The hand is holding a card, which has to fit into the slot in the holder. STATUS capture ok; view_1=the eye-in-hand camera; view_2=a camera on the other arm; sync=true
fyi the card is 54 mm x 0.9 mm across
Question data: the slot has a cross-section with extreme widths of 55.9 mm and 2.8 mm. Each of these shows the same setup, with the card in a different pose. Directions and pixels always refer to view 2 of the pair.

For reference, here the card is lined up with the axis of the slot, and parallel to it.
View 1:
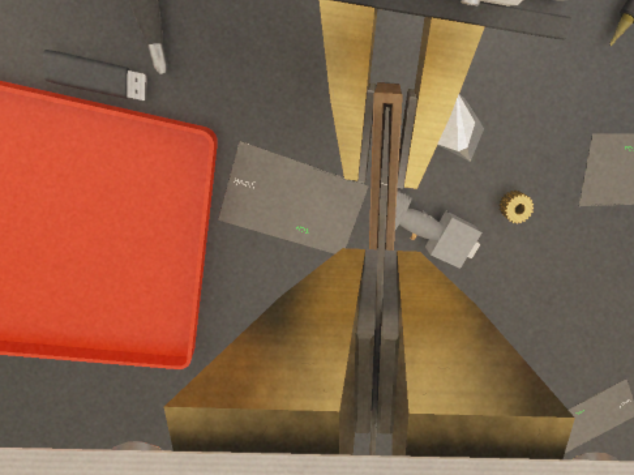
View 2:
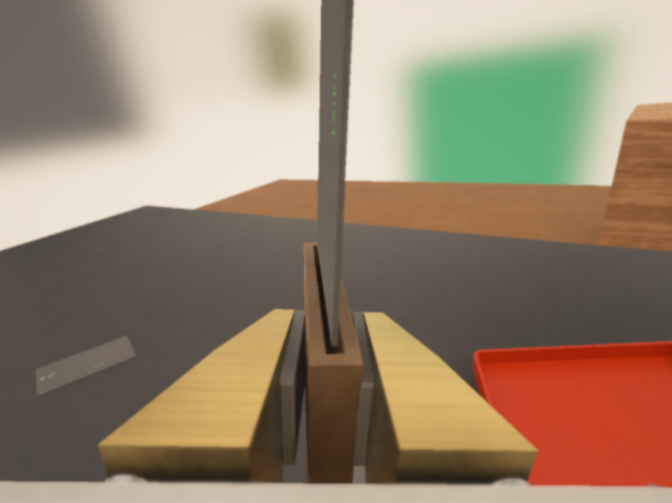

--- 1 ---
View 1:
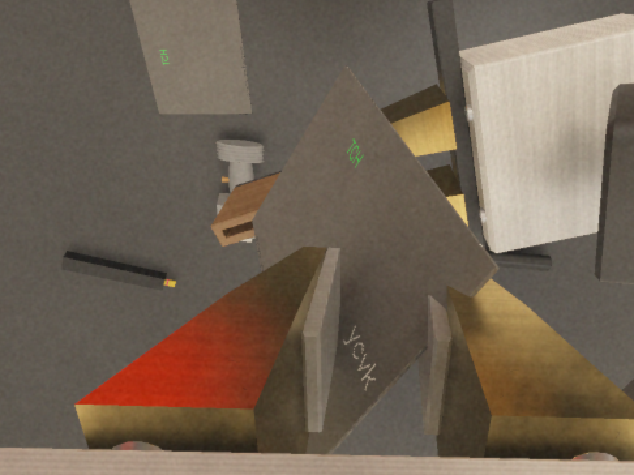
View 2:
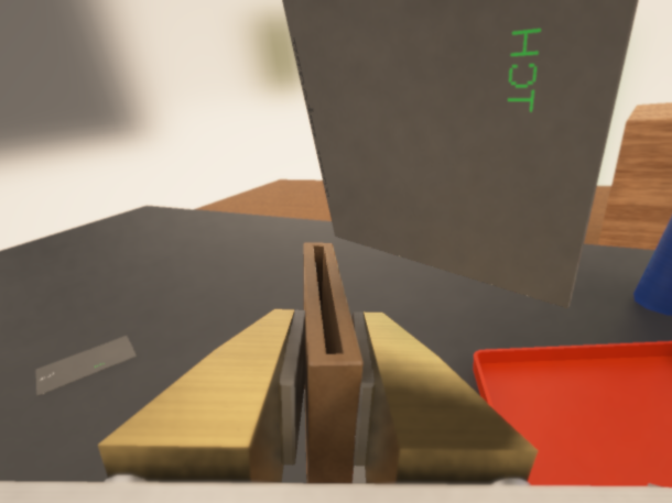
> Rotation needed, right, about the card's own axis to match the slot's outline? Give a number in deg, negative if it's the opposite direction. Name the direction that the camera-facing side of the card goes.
-38

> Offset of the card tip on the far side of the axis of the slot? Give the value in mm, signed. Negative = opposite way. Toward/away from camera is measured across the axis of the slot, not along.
-2.4
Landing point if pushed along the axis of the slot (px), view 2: (423, 296)
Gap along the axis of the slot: 7.1 mm
